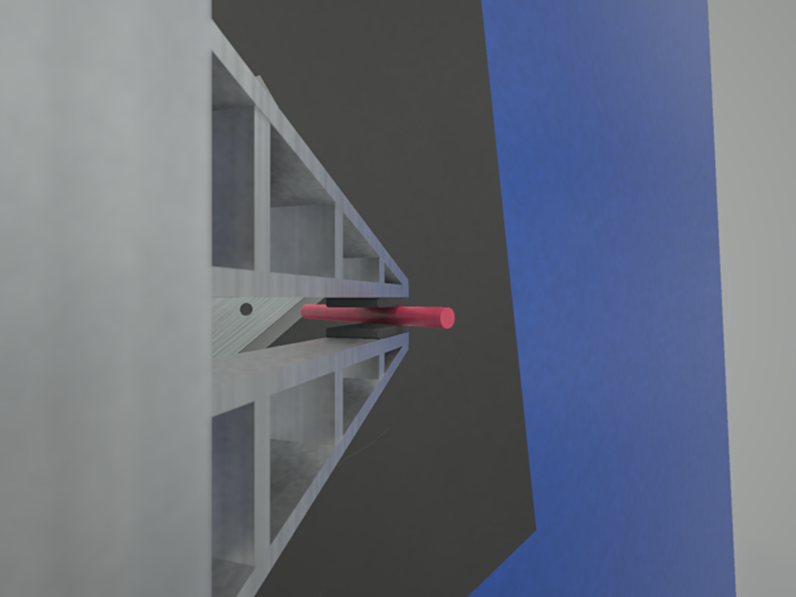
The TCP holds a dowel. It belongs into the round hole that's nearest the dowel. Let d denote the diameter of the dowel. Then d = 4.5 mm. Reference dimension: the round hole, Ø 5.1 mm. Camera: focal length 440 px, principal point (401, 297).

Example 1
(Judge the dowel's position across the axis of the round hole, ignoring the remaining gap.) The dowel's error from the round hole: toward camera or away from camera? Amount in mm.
Away from camera, 2.3 mm.

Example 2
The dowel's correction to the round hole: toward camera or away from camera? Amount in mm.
Toward camera, 2.3 mm.

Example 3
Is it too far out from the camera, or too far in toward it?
Too far out from the camera, 2.3 mm.
